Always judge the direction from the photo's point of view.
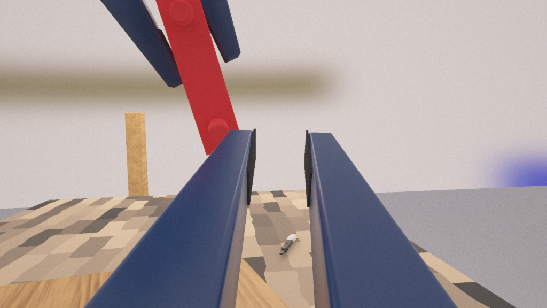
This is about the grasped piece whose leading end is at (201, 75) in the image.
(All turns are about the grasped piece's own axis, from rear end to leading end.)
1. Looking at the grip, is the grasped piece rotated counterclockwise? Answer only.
no
